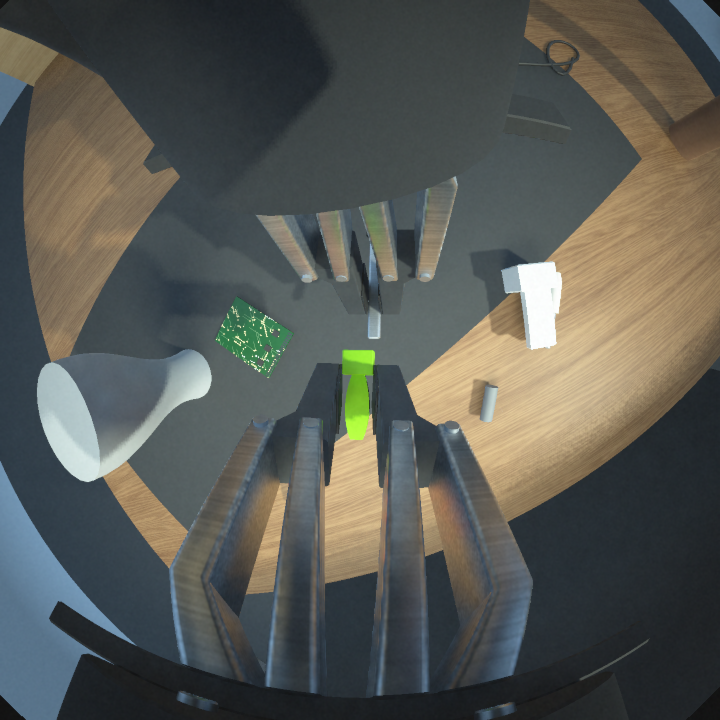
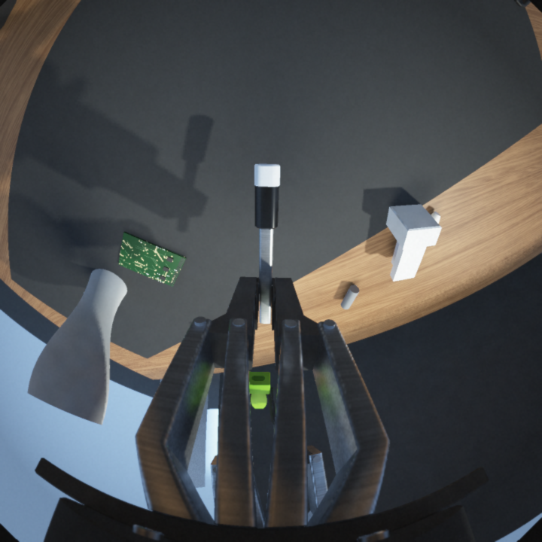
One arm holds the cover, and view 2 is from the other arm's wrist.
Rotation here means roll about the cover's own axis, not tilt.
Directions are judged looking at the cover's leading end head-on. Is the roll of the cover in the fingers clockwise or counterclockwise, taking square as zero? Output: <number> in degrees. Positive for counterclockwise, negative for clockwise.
-7
